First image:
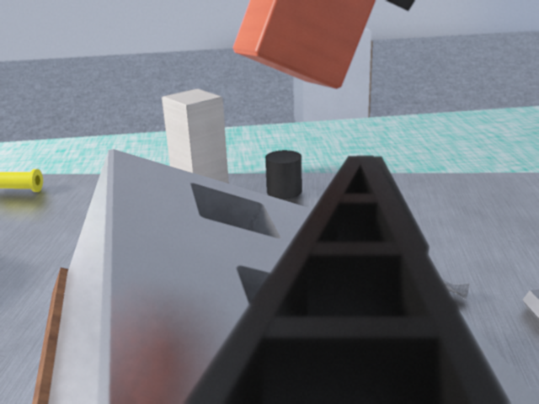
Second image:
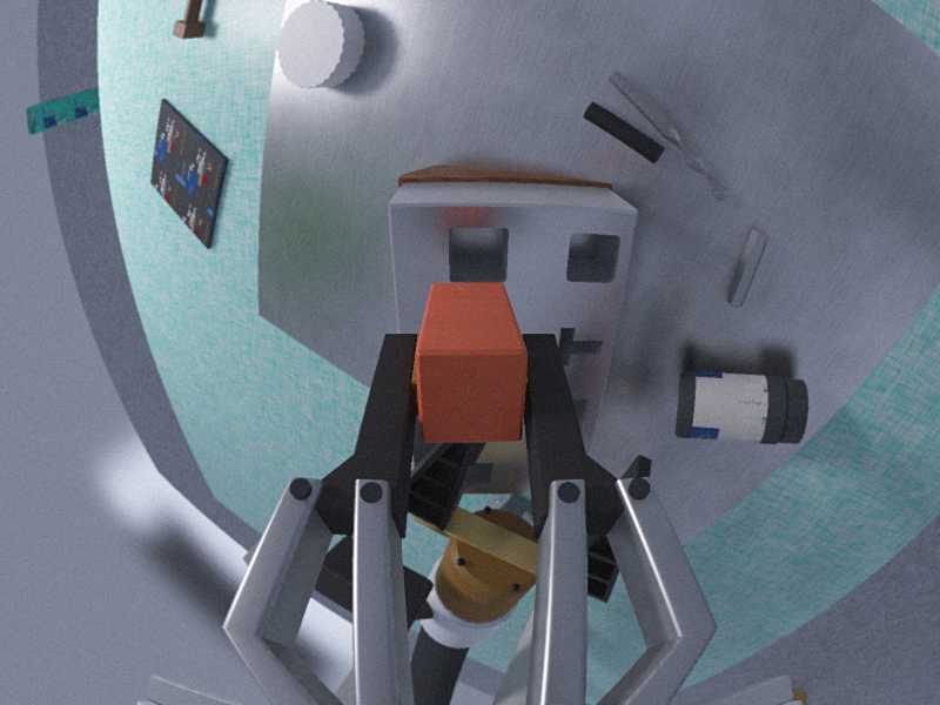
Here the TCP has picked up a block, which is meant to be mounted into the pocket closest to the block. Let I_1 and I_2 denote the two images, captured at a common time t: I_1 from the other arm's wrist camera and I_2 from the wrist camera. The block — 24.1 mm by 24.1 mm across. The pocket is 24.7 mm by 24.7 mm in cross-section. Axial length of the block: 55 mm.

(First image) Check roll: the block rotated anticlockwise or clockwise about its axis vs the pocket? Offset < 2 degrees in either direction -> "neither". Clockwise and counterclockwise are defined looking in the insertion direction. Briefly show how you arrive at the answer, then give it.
Across its tip, its midline runs from (245, 54) to (320, 85)
Matched to the pocket, that would run from (245, 54) to (320, 85)
So it's rolled about 0°
Answer: neither
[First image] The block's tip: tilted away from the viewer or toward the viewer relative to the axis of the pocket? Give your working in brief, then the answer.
If it were straight, the block would be seen about 84° from end-on
It's seen about 93° from end-on
Its tail end leans 93 - 84 = 9° away from the viewer, so its tip points toward the viewer
Answer: Toward
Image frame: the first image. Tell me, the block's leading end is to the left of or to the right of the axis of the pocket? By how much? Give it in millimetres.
2.2 mm left
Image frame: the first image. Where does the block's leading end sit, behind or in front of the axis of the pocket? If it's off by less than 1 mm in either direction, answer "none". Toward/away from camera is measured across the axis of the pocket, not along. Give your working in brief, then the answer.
The first image: tip at (283, 70), pocket at (234, 209)
The second image: tip at (468, 316), pocket at (478, 255)
Let g be the gap along the axis, d the offset away from the first image's camera, and s the offset to the right in the first image
s ≈ -2.2 mm
In the first image it looks 38.4 mm out along the axis: 0.94 g + 0.34 d = 38.4
In the second image it looks 20.3 mm out along the axis: 0.35 g - 0.87 d + 0.35 s = 20.3
Solving: g = 43.3 mm, d = -6.8 mm
Answer: In front
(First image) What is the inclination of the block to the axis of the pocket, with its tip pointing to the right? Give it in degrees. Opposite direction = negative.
2
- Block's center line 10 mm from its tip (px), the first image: (298, 32)
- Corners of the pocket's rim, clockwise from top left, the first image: (189, 181), (262, 203), (282, 239), (199, 217)
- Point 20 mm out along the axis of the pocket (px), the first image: (259, 148)
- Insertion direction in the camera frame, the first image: [-0.38, 0.87, 0.31]
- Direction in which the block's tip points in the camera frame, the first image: [-0.36, 0.92, 0.16]
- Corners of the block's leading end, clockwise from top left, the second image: (434, 285), (501, 284), (500, 346), (436, 347)
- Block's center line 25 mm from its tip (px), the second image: (469, 346)
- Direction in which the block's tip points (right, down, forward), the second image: [-0.02, -0.41, 0.91]
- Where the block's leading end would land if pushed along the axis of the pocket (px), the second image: (468, 268)
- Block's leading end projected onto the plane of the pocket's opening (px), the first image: (224, 214)
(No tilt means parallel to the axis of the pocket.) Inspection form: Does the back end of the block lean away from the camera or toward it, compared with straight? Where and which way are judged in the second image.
The back end leans 9° toward the camera.
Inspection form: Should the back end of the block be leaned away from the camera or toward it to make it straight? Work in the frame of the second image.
The back end should be leaned 9° away from the camera.
